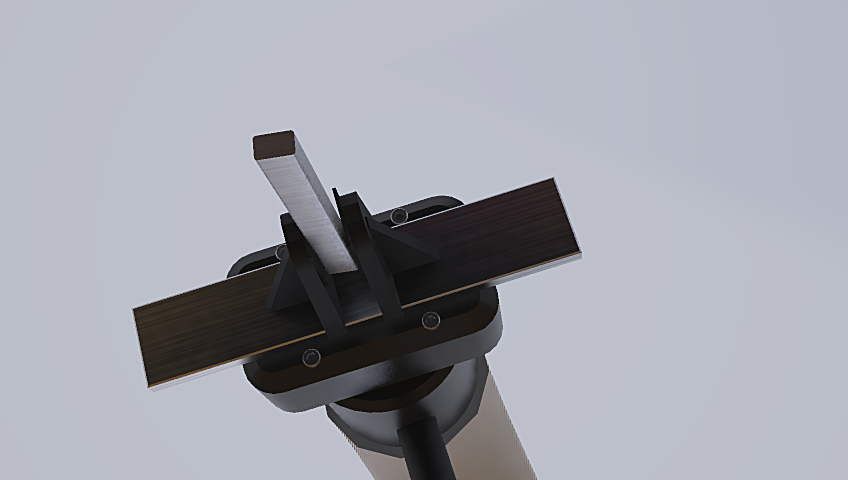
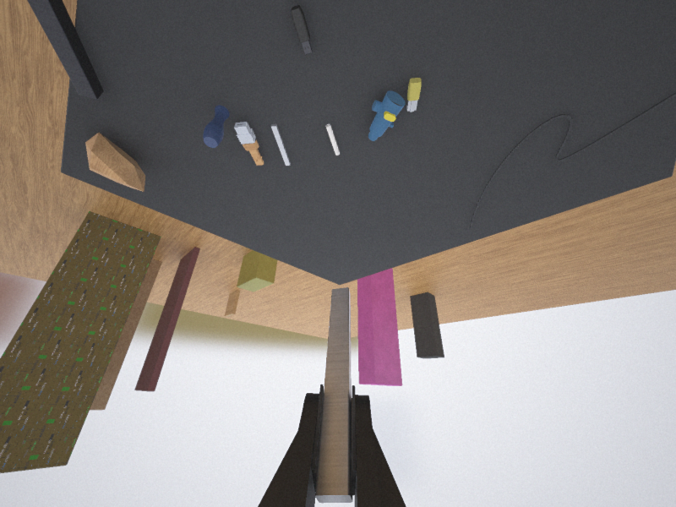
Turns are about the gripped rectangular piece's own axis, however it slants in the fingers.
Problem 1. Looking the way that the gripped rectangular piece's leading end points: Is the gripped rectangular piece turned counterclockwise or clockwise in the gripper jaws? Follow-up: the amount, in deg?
counterclockwise, 10 degrees

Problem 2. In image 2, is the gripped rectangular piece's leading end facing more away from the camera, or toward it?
away

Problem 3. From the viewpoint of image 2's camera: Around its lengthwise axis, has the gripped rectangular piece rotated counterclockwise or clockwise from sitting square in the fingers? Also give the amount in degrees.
counterclockwise, 10 degrees
